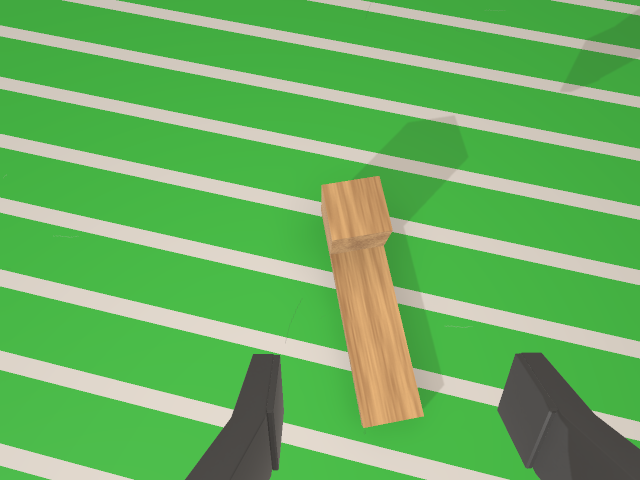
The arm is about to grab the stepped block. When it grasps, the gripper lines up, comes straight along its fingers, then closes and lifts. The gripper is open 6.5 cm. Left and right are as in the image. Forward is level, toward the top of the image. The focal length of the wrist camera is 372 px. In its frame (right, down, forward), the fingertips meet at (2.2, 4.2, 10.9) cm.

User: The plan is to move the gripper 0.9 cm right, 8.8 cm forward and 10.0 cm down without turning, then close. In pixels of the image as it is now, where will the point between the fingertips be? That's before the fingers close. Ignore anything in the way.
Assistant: (369, 220)

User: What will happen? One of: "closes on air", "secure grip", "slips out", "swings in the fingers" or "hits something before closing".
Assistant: secure grip
